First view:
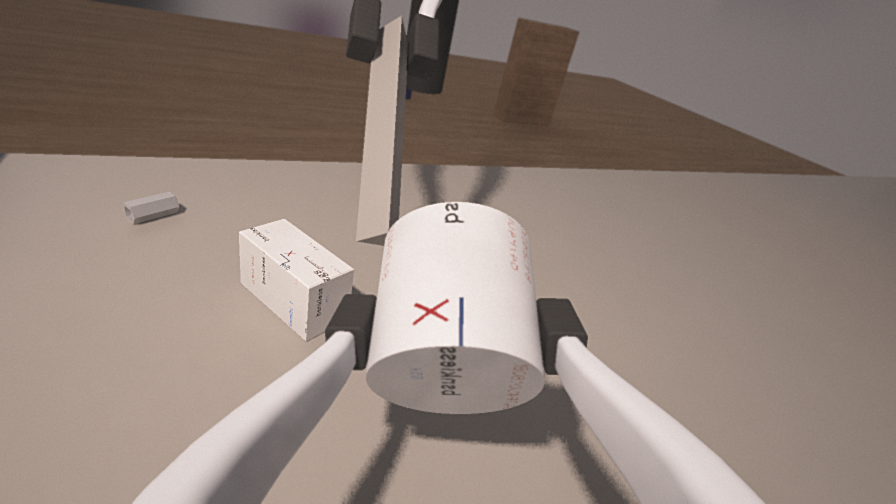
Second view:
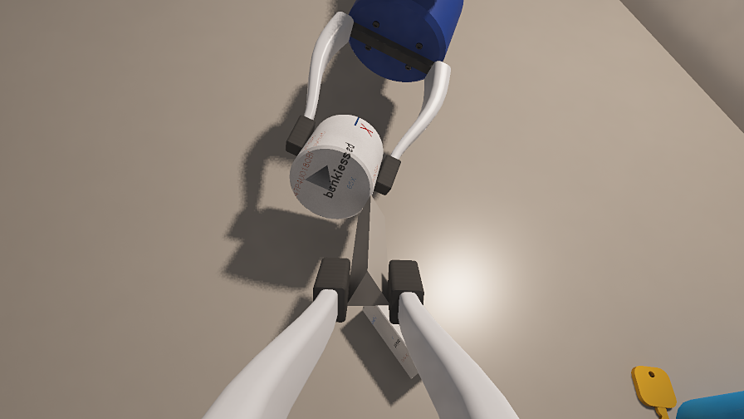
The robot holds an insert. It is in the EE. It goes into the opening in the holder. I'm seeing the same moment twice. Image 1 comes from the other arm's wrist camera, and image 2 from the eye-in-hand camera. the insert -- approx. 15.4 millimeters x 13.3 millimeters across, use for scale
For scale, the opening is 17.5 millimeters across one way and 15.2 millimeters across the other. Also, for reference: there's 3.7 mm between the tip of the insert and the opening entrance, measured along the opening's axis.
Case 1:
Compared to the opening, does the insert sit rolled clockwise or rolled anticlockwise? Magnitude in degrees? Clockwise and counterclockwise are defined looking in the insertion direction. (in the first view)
Anticlockwise, 25°

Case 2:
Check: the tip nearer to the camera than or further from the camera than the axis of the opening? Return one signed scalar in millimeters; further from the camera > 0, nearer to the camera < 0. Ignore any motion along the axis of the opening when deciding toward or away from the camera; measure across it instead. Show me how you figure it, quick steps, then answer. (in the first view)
The first view: tip at (380, 240), opening at (474, 246)
The second view: tip at (371, 209), opening at (321, 179)
Let g be the gap along the axis, d the offset away from the first view's camera, and s the offset to the right in the first view
s ≈ -32.4 mm
In the first view it looks 2.2 mm out along the axis: 0.79 g - 0.61 d - 0.08 s = 2.2
In the second view it looks 2.4 mm out along the axis: 0.56 g + 0.82 d + 0.13 s = 2.4
Solving: g = 3.8 mm, d = 5.5 mm
Answer: 5.5

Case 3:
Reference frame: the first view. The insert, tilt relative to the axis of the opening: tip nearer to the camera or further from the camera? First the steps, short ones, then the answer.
Tip at (380, 240)
50 mm back along its center line: (388, 119)
If it were straight, that would be at (394, 147)
The difference has a component of 31.1 px nearer to the camera
At about 2.02 px/mm, that's 31.1 / 2.02 = 15.4 mm
Its rear end leans asin(15.4 / 50) = 18° that way, so its tip points further from the camera
Answer: Further
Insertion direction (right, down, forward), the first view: [-0.03, 0.79, -0.61]
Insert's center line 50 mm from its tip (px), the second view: (369, 244)
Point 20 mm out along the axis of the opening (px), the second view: (311, 197)
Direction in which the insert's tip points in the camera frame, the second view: [0.01, -0.31, 0.95]
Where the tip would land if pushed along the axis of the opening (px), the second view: (372, 205)
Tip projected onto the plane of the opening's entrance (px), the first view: (379, 249)
